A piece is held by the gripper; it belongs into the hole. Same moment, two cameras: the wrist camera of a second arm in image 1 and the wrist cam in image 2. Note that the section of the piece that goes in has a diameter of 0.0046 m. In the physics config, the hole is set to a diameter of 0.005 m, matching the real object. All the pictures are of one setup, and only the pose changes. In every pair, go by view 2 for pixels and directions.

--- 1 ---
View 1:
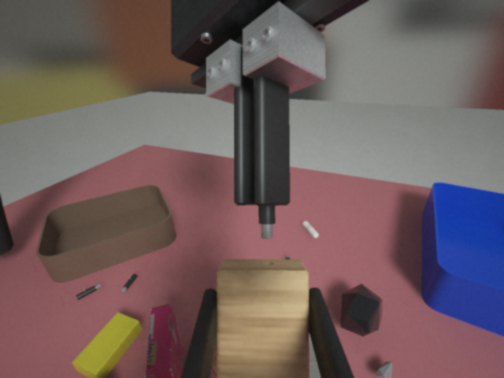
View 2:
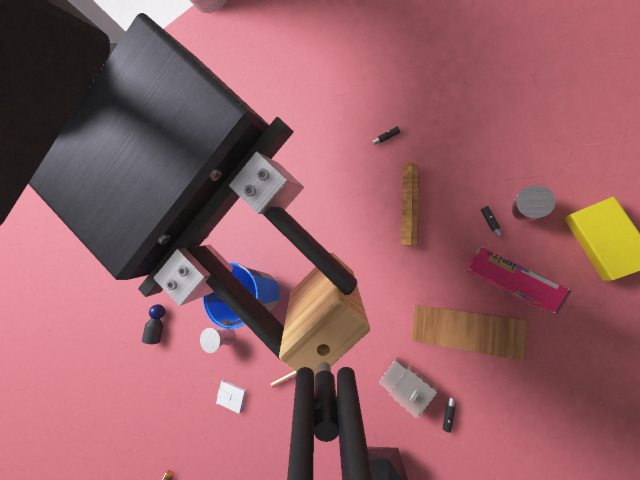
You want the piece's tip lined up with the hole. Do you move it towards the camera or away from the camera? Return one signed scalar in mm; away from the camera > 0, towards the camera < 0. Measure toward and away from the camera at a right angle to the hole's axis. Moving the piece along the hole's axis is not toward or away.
0.0
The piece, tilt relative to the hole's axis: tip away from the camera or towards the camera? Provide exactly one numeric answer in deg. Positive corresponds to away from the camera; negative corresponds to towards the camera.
0

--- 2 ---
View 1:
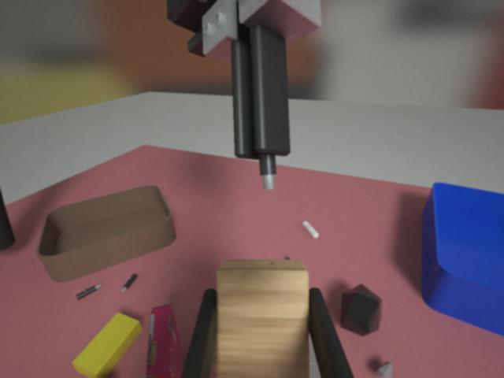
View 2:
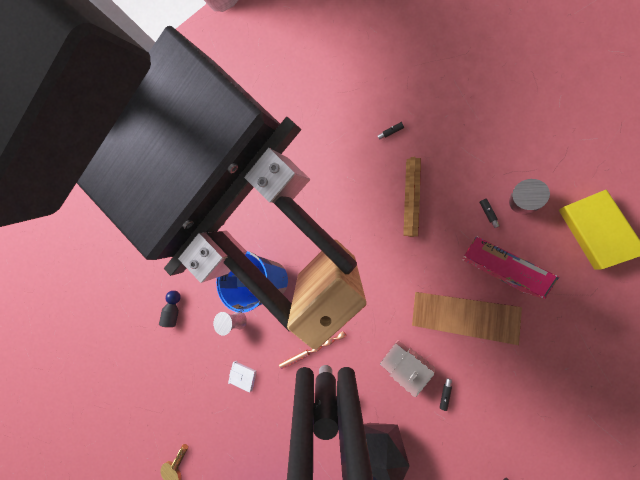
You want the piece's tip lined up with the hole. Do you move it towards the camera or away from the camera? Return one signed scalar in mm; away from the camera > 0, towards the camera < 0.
-1.5
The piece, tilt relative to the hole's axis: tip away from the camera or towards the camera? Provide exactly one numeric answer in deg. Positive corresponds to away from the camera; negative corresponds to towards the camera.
6

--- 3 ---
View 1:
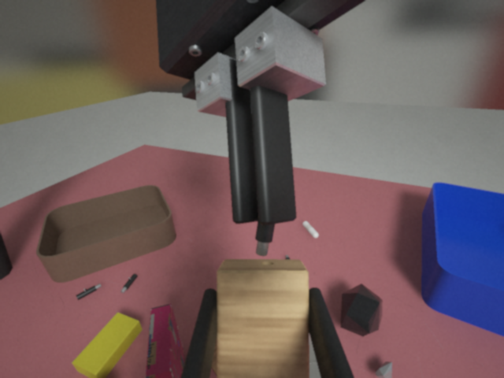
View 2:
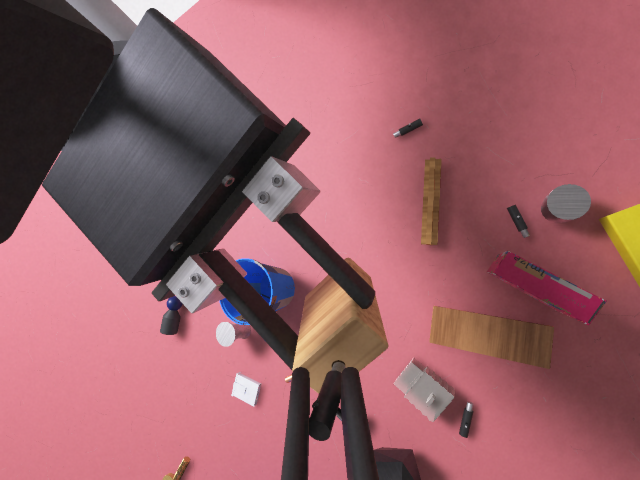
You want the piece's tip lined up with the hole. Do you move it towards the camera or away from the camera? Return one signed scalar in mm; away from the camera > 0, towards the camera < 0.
2.8
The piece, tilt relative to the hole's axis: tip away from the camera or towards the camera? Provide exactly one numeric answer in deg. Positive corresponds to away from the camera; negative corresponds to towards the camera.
1

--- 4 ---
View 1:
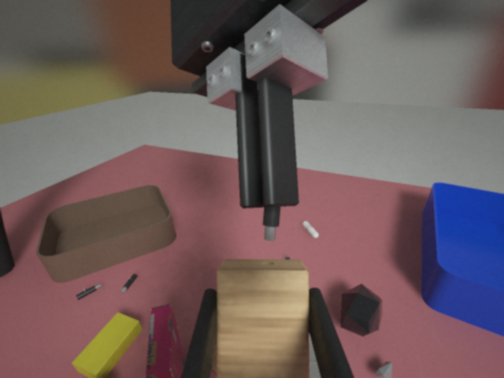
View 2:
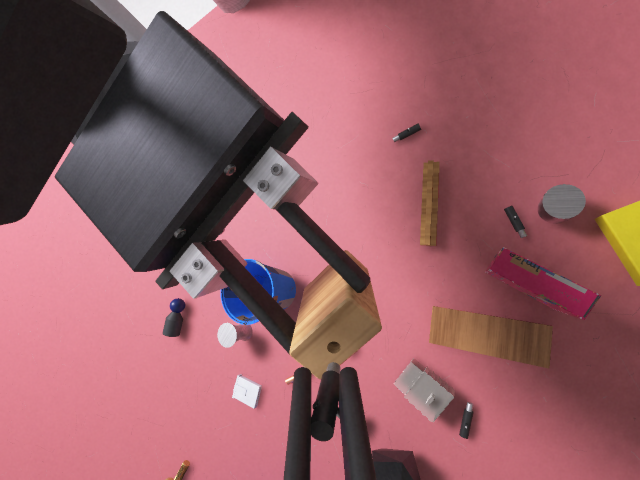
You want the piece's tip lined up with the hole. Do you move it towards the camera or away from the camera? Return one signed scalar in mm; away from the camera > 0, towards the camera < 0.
-1.6
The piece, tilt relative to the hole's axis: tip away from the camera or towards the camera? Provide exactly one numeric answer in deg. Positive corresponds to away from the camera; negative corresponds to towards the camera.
0
